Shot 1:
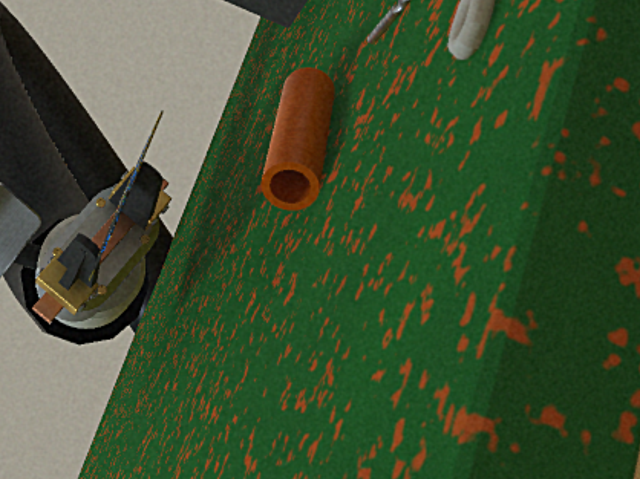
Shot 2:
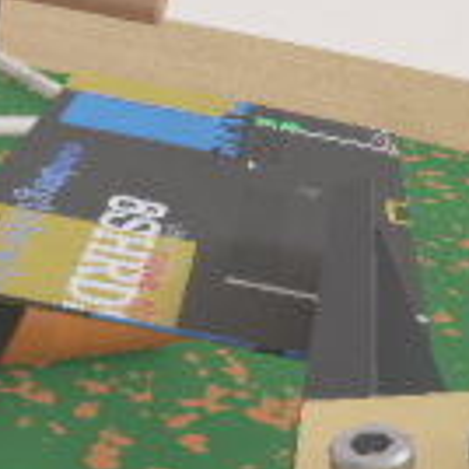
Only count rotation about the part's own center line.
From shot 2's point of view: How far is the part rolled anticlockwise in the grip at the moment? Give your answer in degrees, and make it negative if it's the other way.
-17
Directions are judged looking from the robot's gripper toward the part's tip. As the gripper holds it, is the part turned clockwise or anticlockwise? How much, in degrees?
17° clockwise
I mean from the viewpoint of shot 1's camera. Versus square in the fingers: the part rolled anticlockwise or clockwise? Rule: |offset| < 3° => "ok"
anticlockwise
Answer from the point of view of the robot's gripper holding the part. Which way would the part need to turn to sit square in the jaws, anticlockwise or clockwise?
anticlockwise
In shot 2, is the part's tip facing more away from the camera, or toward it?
away
